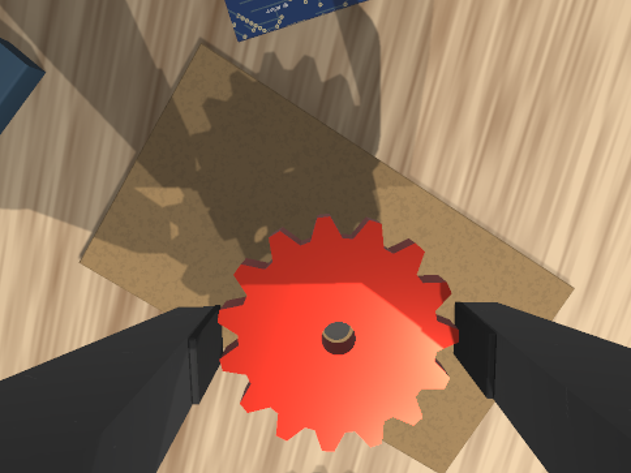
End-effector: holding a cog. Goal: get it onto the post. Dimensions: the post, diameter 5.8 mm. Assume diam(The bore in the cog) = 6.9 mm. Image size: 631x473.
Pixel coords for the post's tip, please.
[336, 328]

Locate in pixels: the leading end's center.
[337, 327]

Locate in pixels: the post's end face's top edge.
[336, 319]

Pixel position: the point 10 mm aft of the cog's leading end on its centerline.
[338, 338]

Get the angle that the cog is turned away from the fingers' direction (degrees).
0 degrees

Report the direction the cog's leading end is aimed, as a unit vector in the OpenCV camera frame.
[-0.03, -0.22, 0.98]

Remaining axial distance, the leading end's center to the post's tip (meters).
Unclear from nearly end-on: probably 0.0000 to 0.0050 m. A look from the side would settle it.

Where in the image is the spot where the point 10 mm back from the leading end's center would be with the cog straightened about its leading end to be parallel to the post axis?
[338, 338]

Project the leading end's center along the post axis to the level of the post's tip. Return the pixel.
[337, 325]

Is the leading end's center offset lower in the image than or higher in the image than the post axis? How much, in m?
higher, 0.0006 m

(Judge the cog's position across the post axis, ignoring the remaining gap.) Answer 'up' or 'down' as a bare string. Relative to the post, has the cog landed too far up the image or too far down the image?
up
